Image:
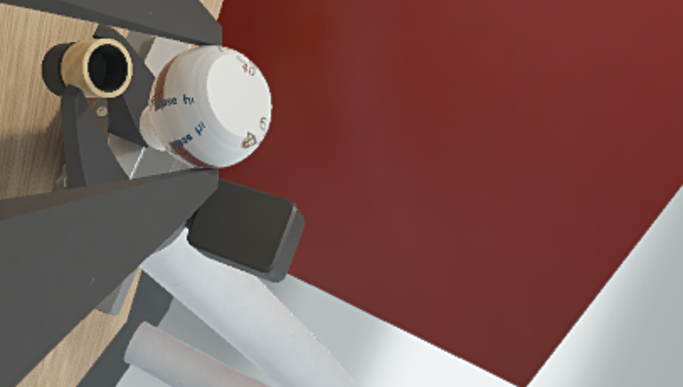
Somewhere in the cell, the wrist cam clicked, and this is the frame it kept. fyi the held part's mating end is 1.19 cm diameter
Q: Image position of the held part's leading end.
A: x=158, y=127
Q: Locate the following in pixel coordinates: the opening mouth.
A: x=108, y=68
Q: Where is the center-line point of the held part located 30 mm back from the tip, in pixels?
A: x=239, y=95
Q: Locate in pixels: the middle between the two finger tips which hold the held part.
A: x=212, y=107
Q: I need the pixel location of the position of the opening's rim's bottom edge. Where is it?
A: x=108, y=91
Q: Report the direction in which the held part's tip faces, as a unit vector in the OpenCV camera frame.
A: [-0.63, 0.23, 0.74]
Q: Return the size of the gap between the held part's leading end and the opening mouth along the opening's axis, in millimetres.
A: 21 mm
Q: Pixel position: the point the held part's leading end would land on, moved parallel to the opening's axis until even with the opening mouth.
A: x=110, y=124
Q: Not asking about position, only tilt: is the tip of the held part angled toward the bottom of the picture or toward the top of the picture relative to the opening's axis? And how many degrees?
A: Down, 15.4°
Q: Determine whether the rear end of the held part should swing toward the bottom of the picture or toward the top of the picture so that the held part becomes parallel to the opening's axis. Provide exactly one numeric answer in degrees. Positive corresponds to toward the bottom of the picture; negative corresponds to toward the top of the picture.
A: +15.4
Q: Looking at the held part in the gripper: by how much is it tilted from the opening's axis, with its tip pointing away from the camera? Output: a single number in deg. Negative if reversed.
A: +2.4
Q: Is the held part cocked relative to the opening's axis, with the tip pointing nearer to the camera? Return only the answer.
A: No
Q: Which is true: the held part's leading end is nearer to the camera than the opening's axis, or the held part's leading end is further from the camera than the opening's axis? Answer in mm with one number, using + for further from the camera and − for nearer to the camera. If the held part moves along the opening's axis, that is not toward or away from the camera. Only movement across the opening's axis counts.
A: +1
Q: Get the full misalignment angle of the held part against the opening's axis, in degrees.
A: 15.6°
